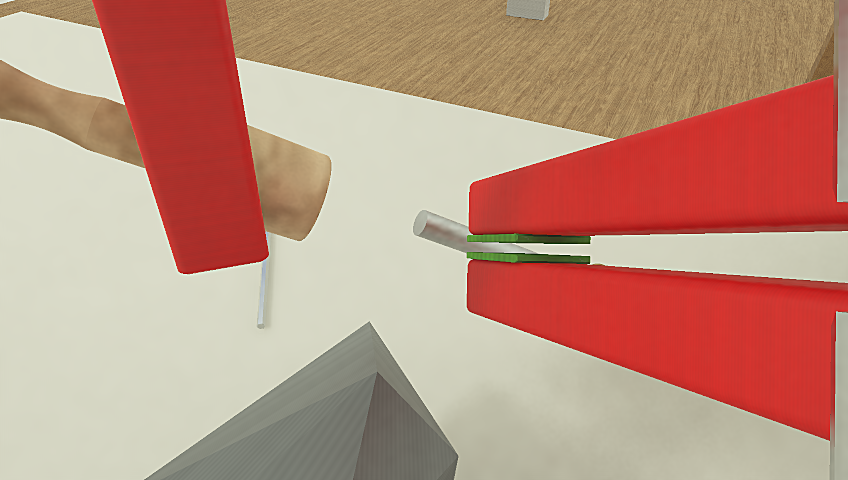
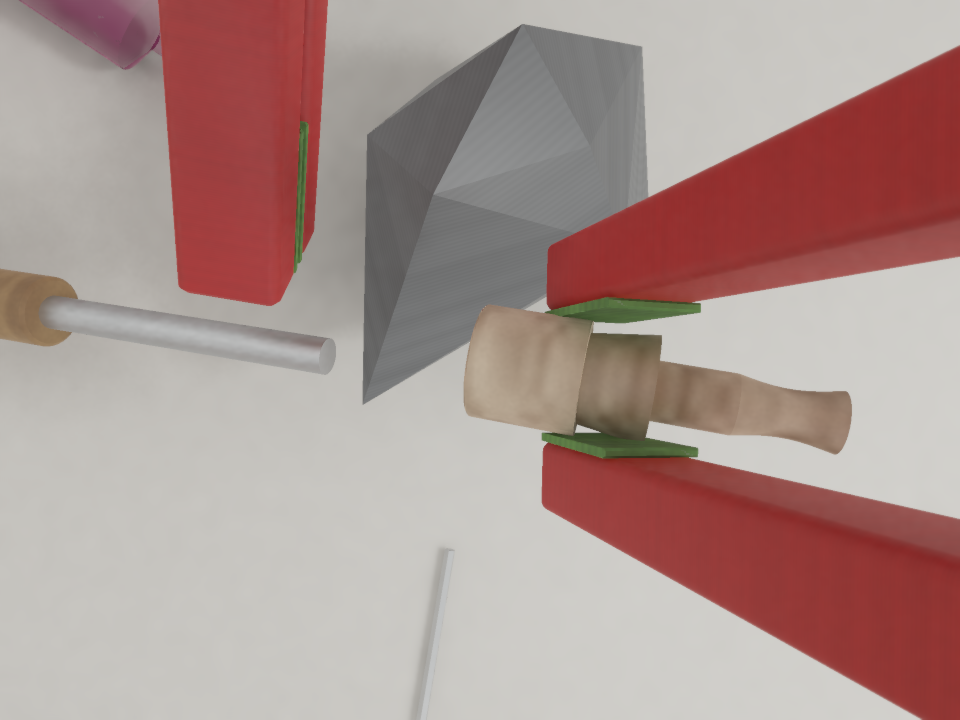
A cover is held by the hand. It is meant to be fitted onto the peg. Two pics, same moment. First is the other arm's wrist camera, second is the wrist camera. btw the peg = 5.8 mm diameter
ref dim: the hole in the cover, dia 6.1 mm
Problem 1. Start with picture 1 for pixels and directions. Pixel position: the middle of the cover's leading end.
(313, 198)

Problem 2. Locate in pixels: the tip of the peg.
(420, 222)

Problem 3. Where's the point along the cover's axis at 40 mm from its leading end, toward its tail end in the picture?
(74, 116)

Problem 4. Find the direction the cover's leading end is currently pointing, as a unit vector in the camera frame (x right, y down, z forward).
[0.86, 0.30, 0.42]

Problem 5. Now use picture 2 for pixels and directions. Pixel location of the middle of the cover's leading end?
(478, 360)

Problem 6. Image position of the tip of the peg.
(327, 356)

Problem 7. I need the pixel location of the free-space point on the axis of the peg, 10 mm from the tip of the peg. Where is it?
(387, 366)

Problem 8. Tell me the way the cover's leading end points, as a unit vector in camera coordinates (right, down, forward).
[-0.97, -0.17, 0.20]

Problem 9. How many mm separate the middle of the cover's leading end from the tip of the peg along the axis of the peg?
23.7 mm

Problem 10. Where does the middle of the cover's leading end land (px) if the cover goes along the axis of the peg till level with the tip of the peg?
(334, 338)

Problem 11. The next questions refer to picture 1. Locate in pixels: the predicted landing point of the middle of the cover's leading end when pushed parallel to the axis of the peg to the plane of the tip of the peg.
(419, 236)

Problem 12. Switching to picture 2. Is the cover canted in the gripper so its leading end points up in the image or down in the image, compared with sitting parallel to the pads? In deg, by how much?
up, 8.4 deg

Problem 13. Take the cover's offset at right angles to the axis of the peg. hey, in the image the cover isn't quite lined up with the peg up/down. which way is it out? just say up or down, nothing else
up

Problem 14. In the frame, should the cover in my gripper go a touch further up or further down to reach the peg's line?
down

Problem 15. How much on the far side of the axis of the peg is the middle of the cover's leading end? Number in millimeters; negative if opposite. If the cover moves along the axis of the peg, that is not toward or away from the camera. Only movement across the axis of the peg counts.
1.5

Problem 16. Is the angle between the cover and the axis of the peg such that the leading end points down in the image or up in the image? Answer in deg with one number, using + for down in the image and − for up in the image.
-1.0

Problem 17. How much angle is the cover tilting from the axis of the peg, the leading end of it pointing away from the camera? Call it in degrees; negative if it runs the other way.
-1.1

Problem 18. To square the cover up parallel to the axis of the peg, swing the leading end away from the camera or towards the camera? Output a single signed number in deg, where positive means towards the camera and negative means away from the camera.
-1.1

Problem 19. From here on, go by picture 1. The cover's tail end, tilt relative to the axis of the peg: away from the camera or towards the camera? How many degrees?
away, 1.4 deg
